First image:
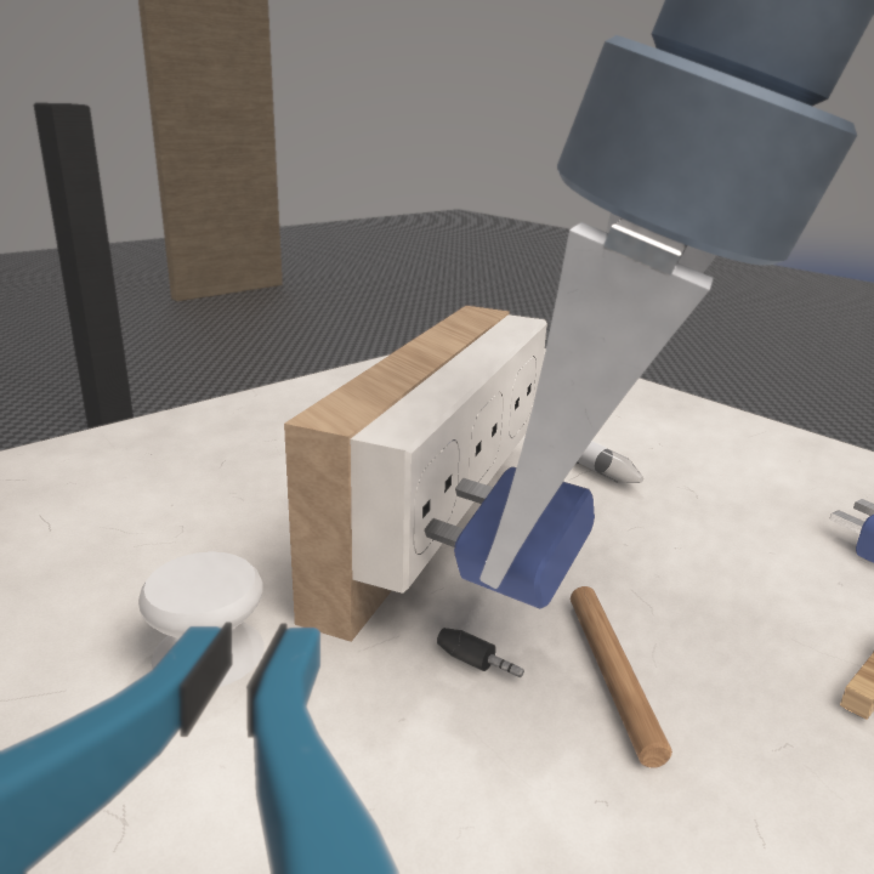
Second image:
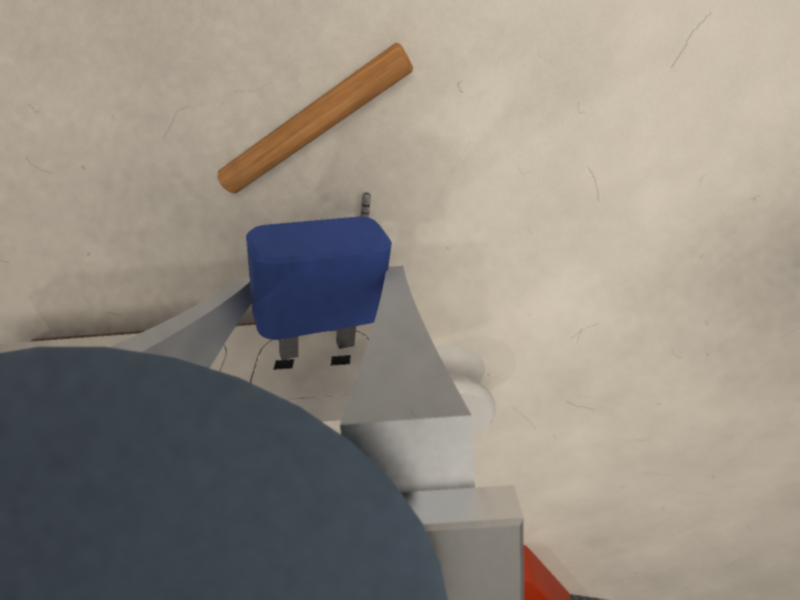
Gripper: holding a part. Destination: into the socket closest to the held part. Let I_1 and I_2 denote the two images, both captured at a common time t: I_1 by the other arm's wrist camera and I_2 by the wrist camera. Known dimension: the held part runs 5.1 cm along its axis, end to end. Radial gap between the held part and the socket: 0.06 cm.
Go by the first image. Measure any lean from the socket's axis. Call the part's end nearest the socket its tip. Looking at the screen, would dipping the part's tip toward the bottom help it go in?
Yes
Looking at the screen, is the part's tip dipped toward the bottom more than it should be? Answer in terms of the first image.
No
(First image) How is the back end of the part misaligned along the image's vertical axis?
Tilted down
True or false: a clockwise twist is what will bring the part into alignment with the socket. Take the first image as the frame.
True
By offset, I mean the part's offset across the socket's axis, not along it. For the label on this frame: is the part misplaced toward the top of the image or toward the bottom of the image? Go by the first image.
Bottom
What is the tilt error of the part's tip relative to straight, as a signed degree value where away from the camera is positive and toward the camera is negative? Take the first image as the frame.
+11°
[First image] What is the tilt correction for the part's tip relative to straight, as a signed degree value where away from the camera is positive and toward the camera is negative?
-11°
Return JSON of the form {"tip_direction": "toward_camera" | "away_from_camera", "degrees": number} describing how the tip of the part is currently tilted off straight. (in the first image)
{"tip_direction": "away_from_camera", "degrees": 11}
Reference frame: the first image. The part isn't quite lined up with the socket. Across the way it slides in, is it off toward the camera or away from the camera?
toward
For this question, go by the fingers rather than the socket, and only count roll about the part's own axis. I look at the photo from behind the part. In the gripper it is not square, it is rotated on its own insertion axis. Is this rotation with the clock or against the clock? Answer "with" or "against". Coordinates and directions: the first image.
against
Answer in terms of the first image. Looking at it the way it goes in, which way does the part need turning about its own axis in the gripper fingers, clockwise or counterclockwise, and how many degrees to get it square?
22° clockwise
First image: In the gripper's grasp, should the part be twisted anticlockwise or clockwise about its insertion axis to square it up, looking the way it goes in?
Clockwise
